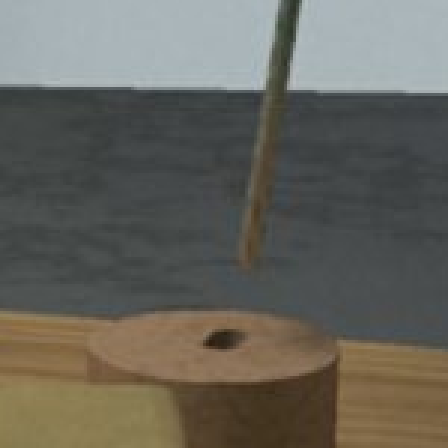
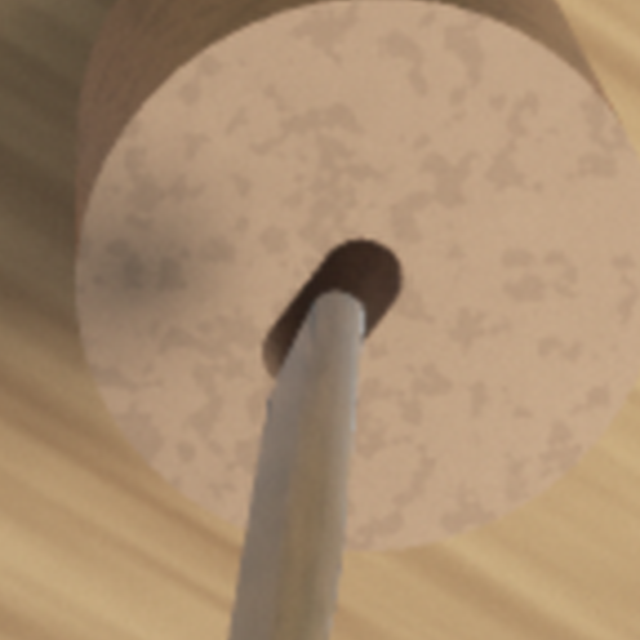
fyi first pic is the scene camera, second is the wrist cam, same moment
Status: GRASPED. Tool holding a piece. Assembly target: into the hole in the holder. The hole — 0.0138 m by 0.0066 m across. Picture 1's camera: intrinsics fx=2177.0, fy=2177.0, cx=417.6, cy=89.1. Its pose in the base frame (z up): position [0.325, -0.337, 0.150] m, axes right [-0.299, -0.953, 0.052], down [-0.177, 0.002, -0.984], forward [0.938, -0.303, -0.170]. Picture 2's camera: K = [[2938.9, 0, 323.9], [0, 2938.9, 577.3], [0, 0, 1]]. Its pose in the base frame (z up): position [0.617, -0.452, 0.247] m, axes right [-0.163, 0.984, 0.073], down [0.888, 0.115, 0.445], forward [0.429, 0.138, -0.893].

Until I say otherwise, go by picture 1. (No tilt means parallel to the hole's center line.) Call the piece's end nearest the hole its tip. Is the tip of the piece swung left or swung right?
It's swung left.
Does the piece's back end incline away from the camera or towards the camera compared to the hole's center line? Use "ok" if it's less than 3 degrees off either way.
ok
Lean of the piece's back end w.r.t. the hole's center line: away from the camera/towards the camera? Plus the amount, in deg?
away, 1 degree
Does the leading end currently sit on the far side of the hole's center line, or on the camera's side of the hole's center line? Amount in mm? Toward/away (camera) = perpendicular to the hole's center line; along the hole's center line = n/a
camera's side, 2.6 mm
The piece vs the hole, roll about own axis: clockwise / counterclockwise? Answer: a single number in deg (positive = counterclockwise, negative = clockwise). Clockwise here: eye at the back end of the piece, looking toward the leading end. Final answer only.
11
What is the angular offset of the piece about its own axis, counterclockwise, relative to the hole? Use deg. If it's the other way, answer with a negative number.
11
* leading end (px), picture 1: (247, 265)
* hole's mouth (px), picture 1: (225, 339)
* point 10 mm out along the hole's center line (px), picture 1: (227, 285)
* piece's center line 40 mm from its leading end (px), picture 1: (282, 46)
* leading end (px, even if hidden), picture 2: (318, 341)
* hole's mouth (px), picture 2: (332, 316)
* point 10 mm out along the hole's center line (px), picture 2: (342, 365)
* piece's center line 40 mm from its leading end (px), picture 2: (287, 575)
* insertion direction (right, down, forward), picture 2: [-0.07, -0.44, 0.89]
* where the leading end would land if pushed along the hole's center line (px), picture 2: (304, 270)
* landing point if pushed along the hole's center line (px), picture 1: (244, 344)
